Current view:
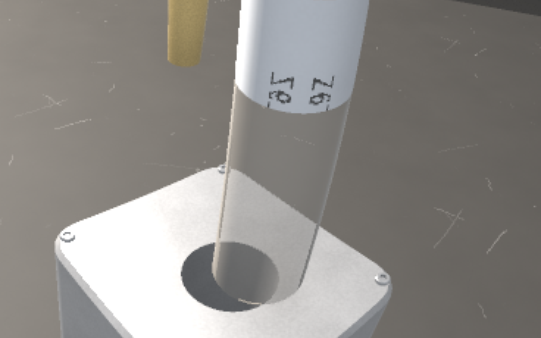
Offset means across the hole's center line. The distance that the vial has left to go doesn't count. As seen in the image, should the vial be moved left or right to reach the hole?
Left
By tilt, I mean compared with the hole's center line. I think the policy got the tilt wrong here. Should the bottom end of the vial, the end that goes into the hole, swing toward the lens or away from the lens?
toward
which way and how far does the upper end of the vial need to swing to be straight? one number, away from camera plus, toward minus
+3.1°
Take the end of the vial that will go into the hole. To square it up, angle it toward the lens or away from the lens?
Toward the lens
